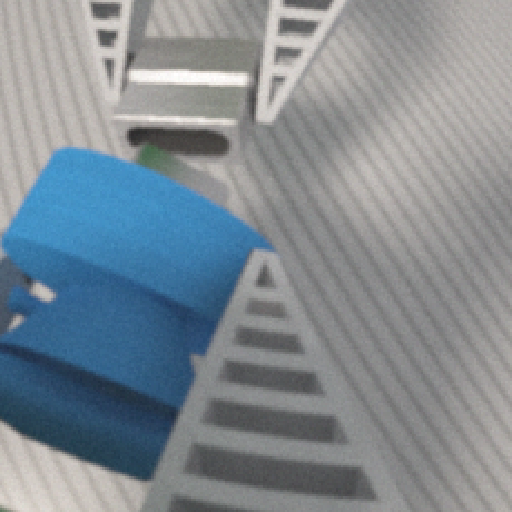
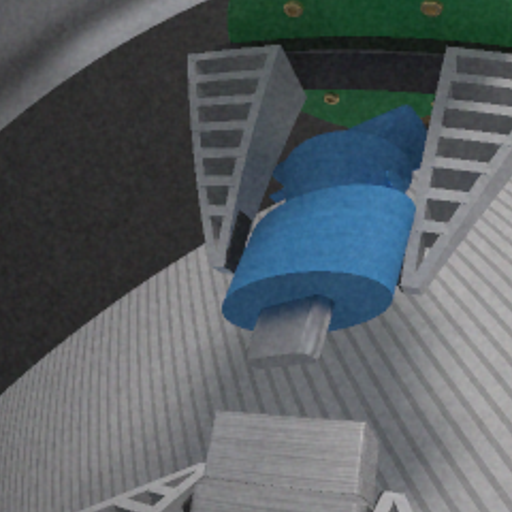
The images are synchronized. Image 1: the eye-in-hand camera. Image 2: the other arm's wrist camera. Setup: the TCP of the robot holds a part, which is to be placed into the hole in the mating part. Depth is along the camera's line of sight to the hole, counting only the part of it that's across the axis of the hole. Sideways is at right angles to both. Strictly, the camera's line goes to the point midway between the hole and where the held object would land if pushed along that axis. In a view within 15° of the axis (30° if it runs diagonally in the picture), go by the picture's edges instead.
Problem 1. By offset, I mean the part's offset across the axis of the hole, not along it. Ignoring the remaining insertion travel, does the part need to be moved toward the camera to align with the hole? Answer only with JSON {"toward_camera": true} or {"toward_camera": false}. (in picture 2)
{"toward_camera": false}

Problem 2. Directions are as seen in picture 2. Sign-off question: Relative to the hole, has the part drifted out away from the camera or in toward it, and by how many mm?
In toward the camera, 1.7 mm

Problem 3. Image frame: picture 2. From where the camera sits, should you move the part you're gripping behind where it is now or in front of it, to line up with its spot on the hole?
Behind

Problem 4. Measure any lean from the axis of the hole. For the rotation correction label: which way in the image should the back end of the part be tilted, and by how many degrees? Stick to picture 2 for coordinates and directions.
Left, 3.9°

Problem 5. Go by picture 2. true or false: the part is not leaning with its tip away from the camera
false

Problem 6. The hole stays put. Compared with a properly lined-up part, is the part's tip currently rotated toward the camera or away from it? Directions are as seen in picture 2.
The tip is rotated 4.2° away from the camera.

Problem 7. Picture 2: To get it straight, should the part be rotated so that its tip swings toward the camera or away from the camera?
Toward the camera

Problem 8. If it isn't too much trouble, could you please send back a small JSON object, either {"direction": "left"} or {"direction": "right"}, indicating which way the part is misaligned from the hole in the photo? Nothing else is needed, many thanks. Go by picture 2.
{"direction": "left"}

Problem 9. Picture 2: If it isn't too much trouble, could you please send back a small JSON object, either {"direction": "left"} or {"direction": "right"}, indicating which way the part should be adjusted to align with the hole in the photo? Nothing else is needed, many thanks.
{"direction": "right"}

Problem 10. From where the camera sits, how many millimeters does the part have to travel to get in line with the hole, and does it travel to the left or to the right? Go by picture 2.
6.5 mm, to the right
